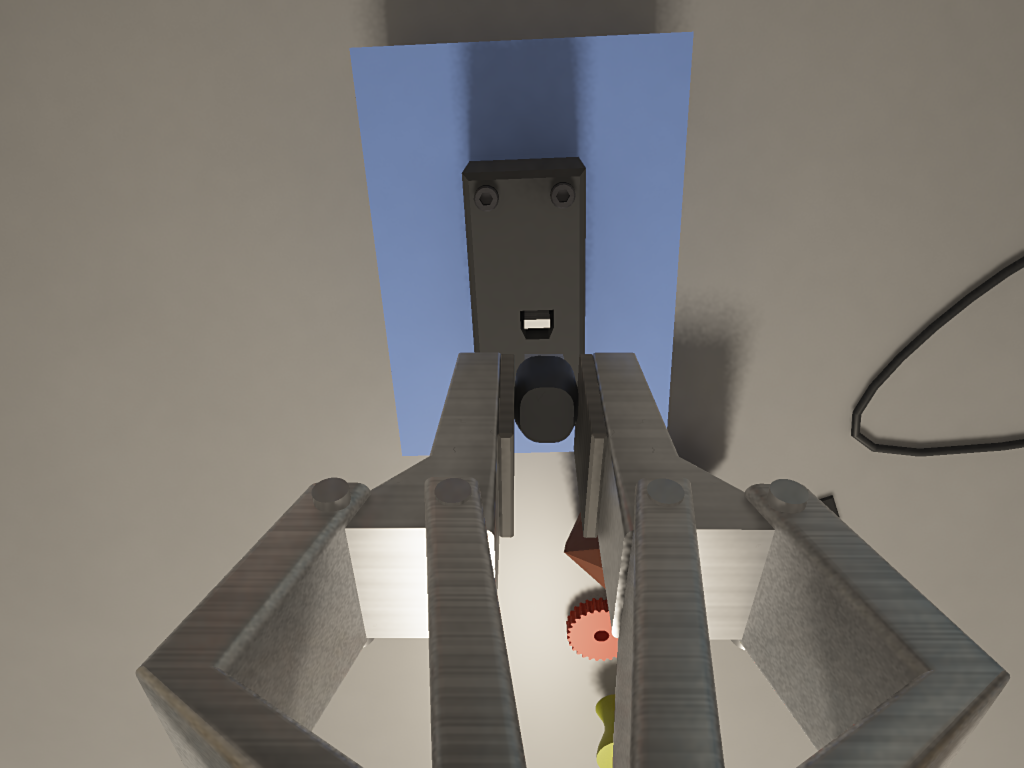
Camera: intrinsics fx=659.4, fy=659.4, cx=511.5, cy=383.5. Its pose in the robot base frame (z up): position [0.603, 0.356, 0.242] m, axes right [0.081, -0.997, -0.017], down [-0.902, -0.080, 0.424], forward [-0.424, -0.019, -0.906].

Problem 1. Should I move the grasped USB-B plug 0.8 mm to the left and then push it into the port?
No. Tilt the grasped USB-B plug's rear end 9.6° further from the camera, pivoting on its leading end. Turn it 2.3° anticlockwise, as seen from its rear end. Then make that move, and push it straight in.

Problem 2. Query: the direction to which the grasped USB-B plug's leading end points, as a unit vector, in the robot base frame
[-0.17, -0.02, -0.99]

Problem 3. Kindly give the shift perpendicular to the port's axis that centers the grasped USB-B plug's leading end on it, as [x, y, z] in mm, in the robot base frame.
[-0.1, 0.8, 0.0]

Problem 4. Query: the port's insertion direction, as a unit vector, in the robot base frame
[0.00, 0.00, -1.00]

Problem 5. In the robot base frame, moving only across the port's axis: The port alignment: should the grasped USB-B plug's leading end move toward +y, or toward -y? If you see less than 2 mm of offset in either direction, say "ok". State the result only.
ok

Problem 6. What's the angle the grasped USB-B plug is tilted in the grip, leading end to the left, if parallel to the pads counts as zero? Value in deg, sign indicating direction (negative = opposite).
-1.1
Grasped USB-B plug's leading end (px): [543, 370]
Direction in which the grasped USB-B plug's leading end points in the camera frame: [0.03, -0.27, 0.96]
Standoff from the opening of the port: 28.3 mm
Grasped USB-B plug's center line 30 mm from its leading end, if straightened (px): [548, 442]
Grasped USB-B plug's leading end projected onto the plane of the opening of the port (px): [540, 324]
